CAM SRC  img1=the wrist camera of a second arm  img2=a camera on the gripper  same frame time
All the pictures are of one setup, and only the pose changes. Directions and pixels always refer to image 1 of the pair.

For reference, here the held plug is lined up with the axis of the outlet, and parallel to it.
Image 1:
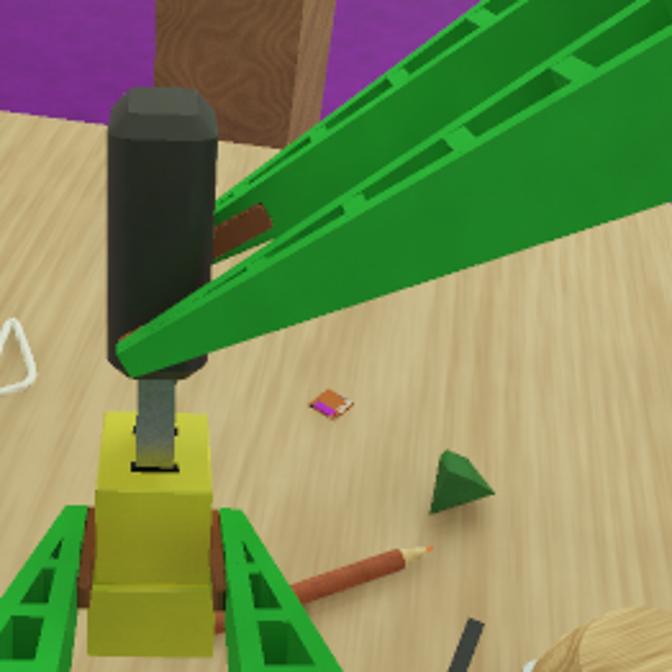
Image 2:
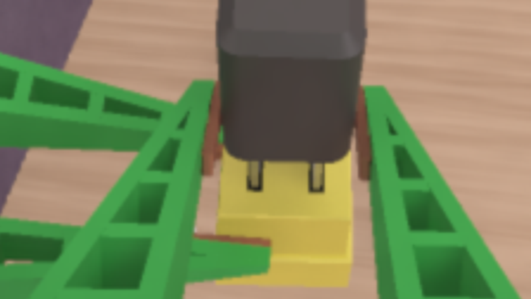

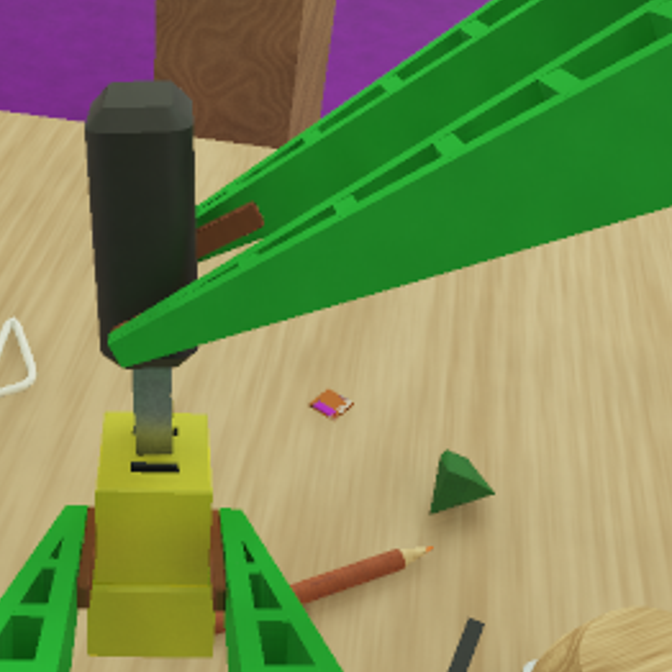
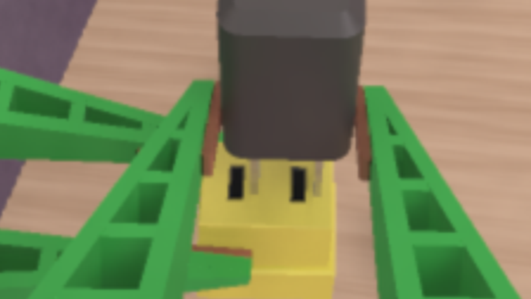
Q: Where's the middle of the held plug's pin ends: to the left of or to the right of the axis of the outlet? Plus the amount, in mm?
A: 0.0 mm
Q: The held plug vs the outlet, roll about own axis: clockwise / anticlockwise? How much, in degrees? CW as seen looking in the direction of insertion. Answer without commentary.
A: 0 deg
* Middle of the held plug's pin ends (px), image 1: [155, 435]
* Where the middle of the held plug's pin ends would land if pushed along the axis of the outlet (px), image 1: [155, 437]

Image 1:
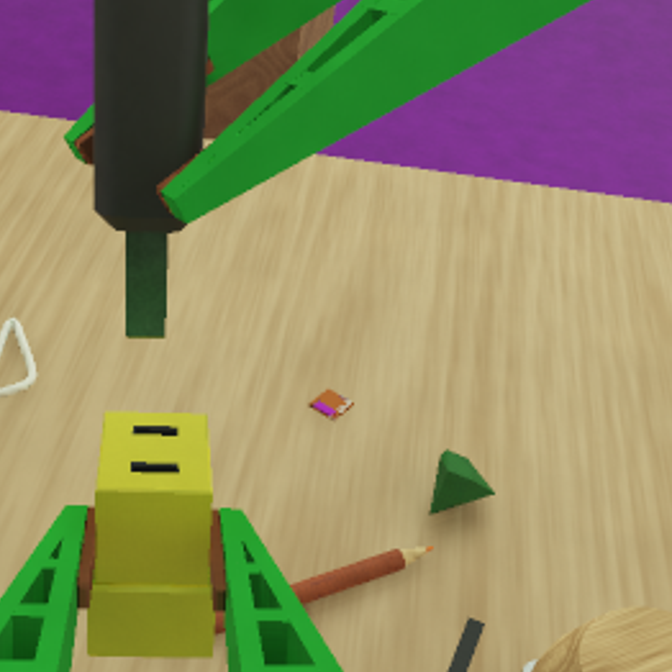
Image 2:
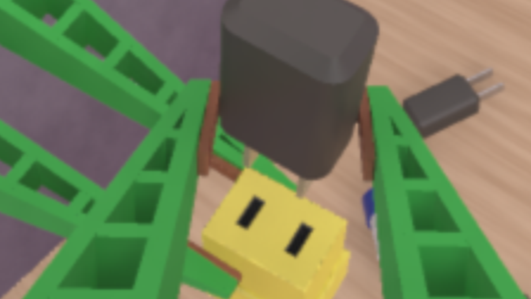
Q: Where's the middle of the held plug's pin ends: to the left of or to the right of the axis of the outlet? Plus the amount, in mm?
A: Left, 1.9 mm
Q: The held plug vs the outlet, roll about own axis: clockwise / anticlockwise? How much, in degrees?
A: 0 deg
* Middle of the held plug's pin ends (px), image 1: [146, 323]
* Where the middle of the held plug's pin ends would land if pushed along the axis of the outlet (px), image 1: [144, 448]

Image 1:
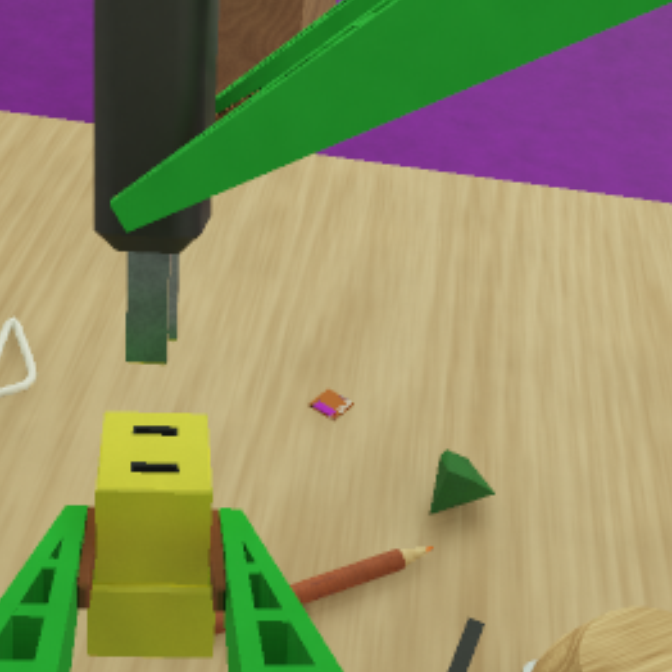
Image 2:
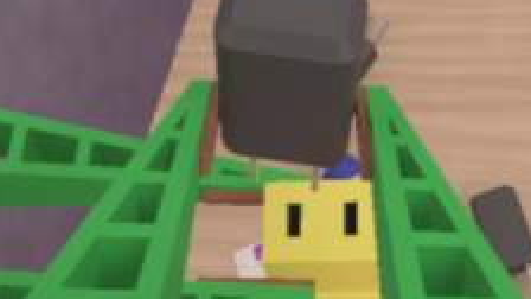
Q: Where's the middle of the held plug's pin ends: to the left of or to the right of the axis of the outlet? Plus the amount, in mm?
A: Left, 0.8 mm
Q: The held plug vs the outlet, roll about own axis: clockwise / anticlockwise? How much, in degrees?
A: Clockwise, 7 deg
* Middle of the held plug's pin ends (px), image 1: [152, 351]
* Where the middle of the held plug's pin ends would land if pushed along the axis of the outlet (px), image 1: [150, 465]

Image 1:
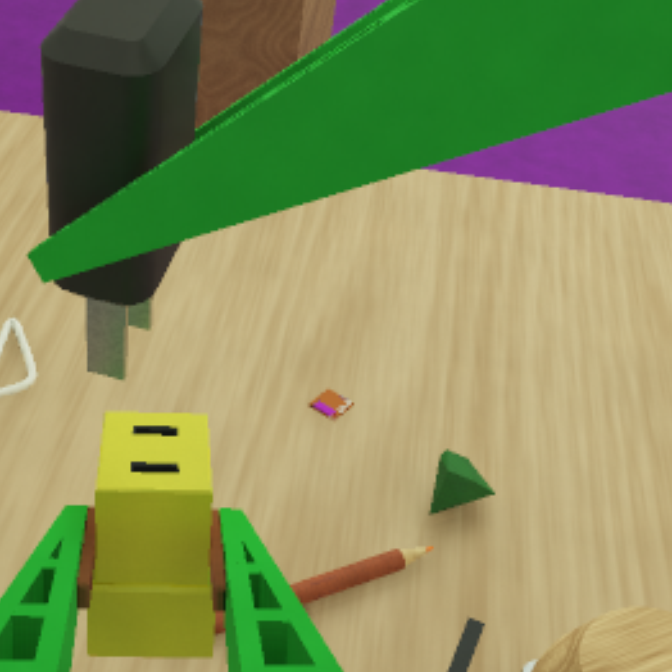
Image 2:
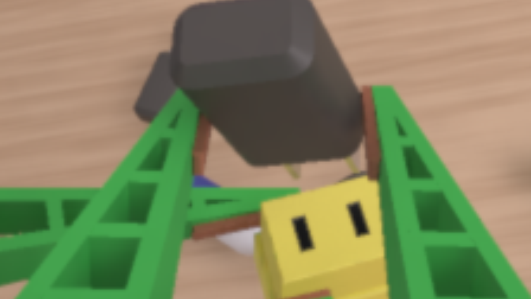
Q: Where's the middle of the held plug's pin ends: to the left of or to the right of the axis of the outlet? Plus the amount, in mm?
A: Left, 6.1 mm
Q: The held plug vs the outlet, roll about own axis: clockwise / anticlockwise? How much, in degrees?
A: Clockwise, 17 deg
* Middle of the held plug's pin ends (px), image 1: [120, 349]
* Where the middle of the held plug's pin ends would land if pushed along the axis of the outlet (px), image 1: [119, 447]

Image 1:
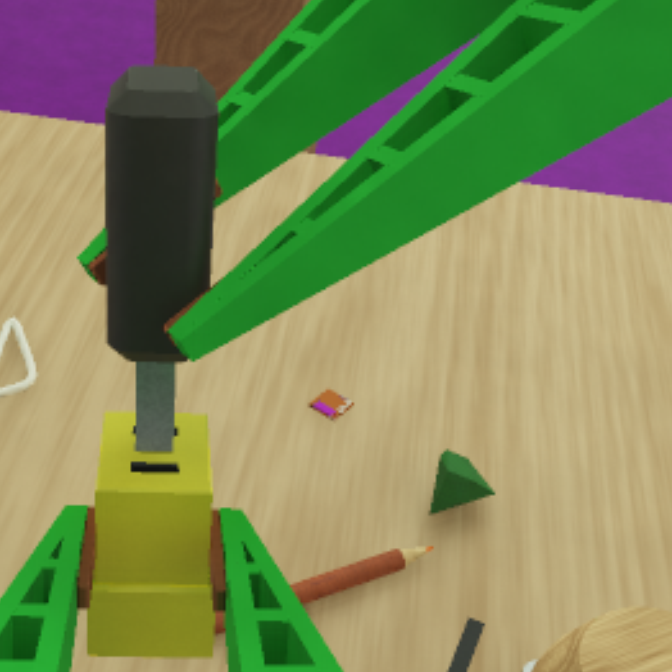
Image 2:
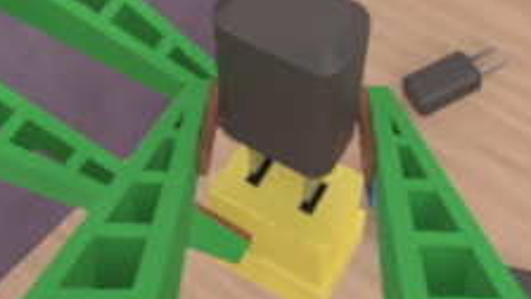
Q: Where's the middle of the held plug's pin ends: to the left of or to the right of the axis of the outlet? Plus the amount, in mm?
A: Left, 0.1 mm
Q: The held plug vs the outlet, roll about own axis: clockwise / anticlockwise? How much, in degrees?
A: 0 deg
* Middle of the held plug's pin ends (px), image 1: [154, 432]
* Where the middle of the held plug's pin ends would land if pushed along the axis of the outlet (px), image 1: [154, 449]
